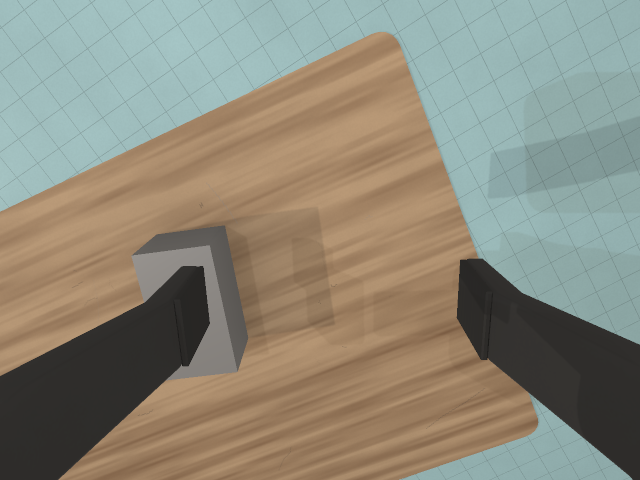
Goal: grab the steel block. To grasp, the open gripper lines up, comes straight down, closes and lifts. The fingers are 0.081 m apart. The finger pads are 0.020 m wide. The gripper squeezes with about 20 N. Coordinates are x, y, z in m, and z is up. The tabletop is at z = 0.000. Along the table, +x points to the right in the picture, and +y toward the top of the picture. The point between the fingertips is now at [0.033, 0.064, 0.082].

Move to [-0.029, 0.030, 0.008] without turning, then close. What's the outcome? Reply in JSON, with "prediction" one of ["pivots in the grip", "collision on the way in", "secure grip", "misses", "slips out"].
{"prediction": "secure grip"}
